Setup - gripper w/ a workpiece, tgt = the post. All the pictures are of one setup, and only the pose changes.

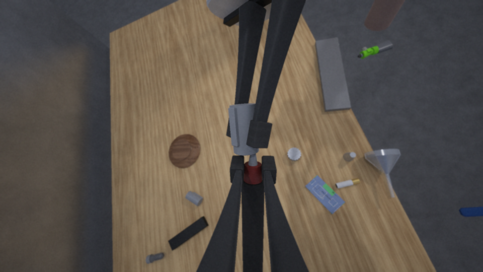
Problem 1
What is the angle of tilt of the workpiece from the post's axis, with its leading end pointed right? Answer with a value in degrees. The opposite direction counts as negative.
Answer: 4
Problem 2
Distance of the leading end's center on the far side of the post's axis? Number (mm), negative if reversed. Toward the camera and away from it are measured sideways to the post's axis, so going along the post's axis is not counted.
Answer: 2.5
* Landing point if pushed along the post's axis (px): (246, 152)
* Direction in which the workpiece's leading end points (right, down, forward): [0.08, 0.97, 0.23]
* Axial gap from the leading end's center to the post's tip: 0.9 mm

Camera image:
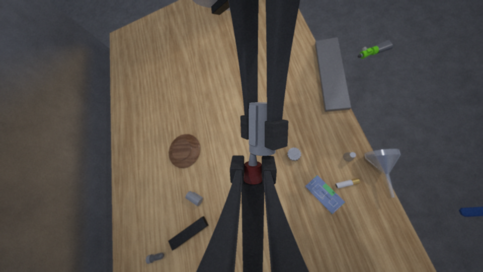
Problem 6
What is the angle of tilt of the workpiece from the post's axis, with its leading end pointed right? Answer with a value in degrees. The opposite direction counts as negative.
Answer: 0
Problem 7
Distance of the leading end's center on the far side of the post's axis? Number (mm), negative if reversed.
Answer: -1.0
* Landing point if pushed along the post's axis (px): (262, 154)
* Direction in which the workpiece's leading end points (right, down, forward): [0.01, 0.97, 0.23]
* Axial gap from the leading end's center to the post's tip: 2.1 mm

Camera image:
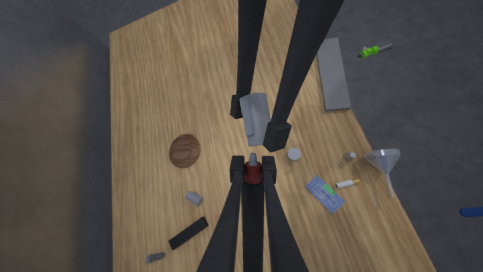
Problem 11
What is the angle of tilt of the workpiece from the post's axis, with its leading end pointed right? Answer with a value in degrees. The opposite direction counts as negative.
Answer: 10
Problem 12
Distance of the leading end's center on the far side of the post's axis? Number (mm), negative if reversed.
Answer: -2.3
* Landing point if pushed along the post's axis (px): (261, 154)
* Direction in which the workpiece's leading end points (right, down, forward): [0.16, 0.98, -0.08]
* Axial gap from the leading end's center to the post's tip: 8.1 mm

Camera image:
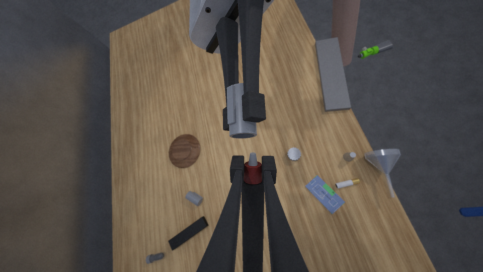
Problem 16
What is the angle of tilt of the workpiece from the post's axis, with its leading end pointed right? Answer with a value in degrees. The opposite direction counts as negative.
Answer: 2
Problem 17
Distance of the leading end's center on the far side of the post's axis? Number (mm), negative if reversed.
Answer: -5.0
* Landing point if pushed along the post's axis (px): (243, 155)
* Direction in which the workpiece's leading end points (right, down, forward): [0.04, 0.98, -0.21]
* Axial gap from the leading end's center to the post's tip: 15.5 mm

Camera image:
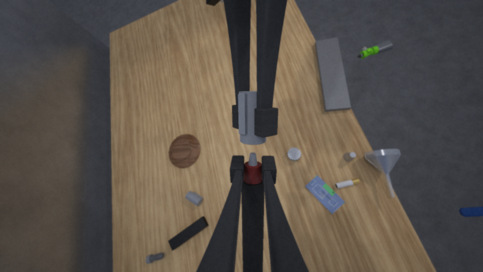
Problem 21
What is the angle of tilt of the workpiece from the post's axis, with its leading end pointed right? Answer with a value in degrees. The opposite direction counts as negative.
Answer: 0
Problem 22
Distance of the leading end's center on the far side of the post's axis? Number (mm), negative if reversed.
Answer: 0.0
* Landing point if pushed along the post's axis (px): (252, 153)
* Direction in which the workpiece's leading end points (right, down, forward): [0.02, 0.96, 0.26]
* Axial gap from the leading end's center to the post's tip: 10.2 mm

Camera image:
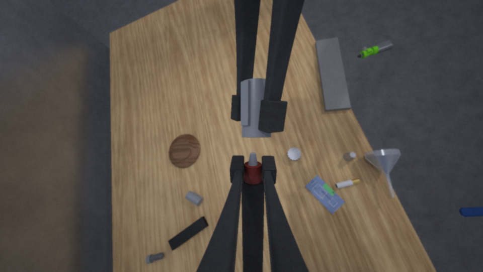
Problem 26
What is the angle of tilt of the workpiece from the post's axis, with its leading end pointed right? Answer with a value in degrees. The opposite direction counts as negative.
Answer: 0
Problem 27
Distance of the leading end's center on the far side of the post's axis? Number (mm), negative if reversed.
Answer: -13.6
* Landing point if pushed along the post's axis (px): (256, 160)
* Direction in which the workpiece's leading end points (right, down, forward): [0.00, 1.00, 0.02]
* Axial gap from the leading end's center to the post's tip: 17.1 mm

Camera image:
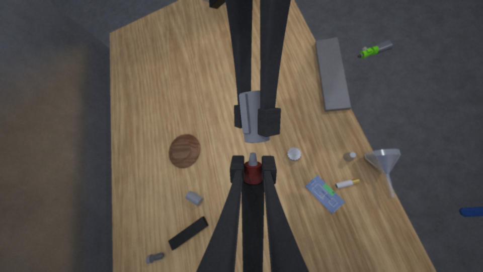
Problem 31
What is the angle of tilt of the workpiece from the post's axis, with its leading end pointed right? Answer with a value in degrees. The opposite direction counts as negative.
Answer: 5
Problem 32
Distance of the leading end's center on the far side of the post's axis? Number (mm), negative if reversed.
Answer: 2.7
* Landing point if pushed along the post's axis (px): (257, 152)
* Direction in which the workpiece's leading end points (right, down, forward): [0.10, 0.99, 0.12]
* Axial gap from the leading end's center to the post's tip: 9.7 mm

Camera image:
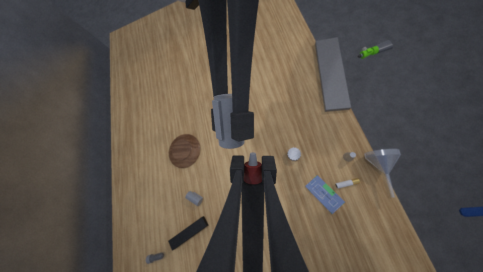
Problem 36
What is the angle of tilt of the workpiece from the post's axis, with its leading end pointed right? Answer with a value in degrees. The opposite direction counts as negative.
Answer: 2
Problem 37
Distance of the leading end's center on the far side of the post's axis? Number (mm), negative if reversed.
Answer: 2.5
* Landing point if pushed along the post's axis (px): (232, 152)
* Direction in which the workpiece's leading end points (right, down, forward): [0.06, 0.93, 0.37]
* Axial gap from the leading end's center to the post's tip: 7.7 mm
